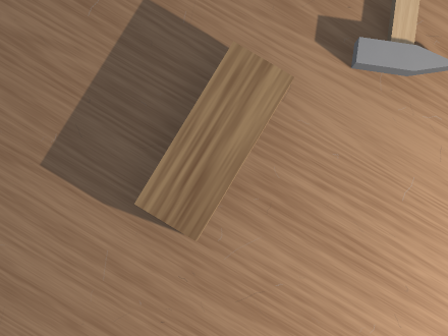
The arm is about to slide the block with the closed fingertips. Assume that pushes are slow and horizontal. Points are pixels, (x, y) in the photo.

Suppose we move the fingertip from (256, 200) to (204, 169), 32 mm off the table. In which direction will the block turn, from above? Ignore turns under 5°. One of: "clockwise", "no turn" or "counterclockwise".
clockwise

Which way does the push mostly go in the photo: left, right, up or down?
left
